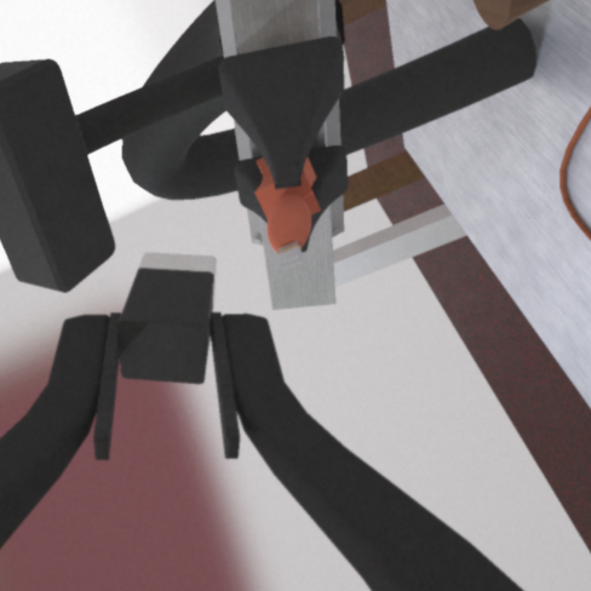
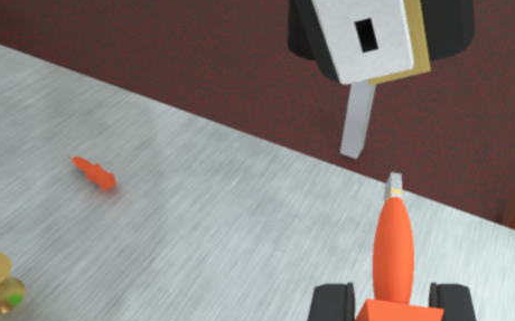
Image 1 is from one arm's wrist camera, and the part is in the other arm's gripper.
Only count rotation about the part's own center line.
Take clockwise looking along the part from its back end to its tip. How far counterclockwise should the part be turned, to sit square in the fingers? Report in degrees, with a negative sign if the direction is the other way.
17
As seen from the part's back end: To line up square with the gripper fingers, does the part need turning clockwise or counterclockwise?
counterclockwise
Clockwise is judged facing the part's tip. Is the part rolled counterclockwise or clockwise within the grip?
counterclockwise
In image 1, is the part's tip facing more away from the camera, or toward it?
toward
